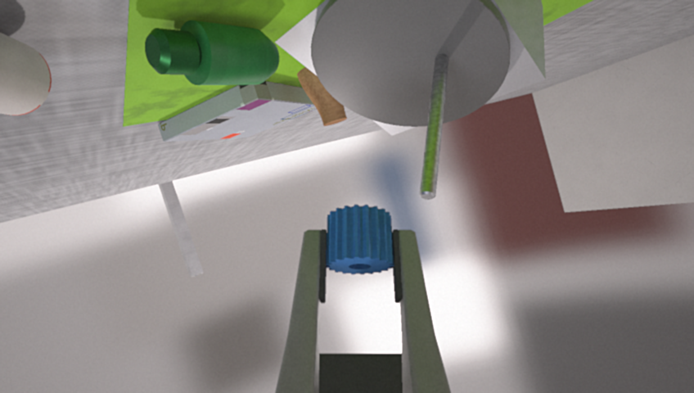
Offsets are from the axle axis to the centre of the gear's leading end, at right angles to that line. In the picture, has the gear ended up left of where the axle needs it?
Yes
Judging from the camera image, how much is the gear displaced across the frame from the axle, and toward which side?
21.2 mm toward the left
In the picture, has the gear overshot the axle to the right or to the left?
It has overshot to the left.
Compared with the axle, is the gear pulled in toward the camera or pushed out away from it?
Pulled in
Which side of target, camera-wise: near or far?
Near.
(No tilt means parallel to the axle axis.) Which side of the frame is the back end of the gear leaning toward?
Right
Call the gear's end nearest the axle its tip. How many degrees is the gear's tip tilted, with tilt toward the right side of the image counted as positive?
-11°
